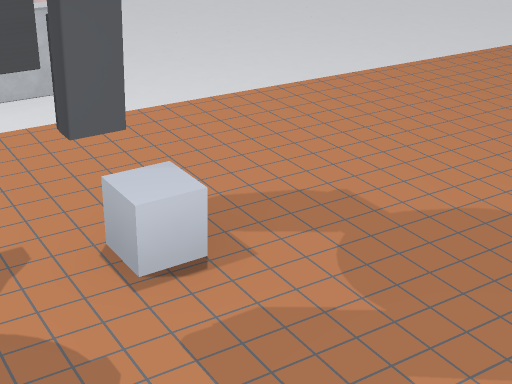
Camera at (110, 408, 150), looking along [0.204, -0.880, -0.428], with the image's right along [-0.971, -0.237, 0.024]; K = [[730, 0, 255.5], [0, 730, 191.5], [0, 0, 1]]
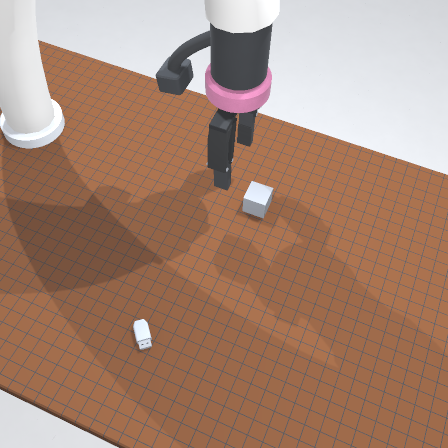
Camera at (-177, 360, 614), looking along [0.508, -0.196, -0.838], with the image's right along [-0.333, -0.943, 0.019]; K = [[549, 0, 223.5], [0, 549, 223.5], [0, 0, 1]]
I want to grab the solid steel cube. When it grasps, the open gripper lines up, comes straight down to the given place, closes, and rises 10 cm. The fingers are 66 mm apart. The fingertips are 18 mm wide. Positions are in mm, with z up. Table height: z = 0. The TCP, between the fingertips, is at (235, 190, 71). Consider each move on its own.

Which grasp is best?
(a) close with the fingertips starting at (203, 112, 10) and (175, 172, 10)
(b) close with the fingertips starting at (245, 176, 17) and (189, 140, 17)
(b)

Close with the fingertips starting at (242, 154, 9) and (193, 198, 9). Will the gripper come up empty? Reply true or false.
false

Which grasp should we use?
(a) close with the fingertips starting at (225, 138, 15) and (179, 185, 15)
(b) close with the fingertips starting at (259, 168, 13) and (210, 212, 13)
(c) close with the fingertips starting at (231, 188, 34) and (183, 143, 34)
(a)

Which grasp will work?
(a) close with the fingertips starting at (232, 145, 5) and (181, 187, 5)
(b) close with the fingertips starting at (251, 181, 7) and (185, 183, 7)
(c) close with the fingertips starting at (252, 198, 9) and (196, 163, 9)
(a)

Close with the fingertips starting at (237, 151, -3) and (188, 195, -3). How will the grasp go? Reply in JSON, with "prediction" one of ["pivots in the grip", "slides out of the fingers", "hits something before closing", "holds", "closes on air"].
{"prediction": "hits something before closing"}

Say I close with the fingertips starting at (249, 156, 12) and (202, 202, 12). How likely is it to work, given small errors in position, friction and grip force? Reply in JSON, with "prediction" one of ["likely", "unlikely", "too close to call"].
{"prediction": "too close to call"}
